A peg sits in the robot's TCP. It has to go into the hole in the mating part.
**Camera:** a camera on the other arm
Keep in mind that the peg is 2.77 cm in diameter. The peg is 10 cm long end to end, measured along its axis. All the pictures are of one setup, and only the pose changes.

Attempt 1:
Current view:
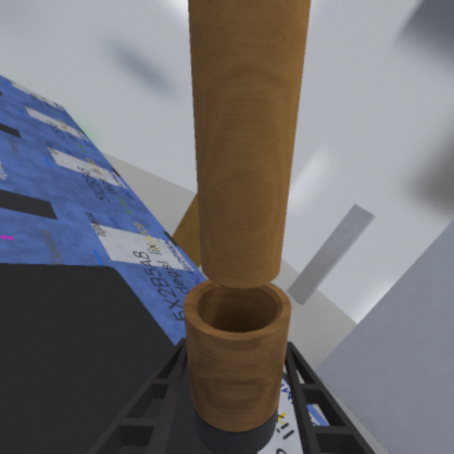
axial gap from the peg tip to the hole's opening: 12.2 mm

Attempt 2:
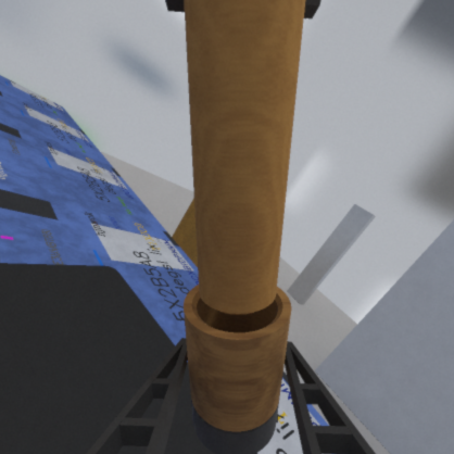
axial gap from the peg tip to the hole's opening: 3.3 mm

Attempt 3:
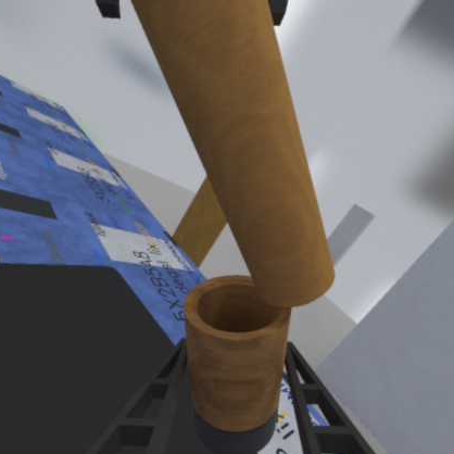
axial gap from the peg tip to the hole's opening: 7.1 mm

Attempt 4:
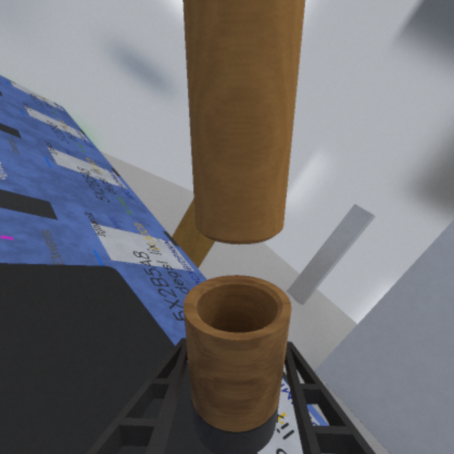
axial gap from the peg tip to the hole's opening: 28.7 mm

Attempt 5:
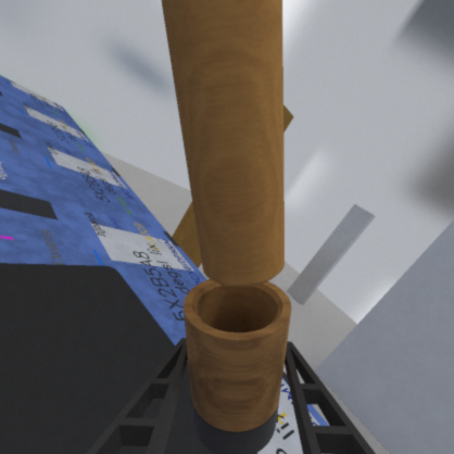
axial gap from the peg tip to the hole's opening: 14.4 mm

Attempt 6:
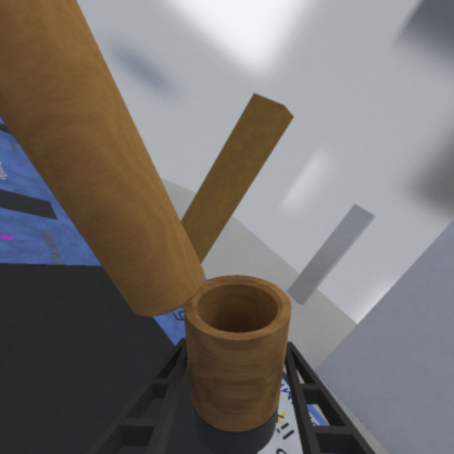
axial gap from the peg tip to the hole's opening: 5.5 mm

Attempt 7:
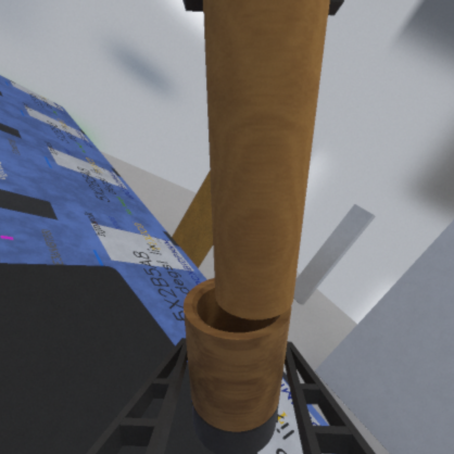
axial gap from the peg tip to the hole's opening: 2.8 mm

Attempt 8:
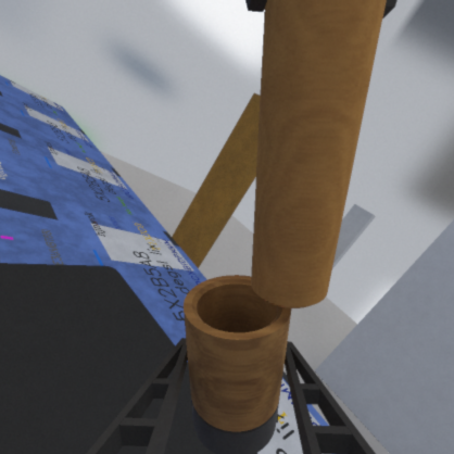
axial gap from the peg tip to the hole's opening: 4.0 mm
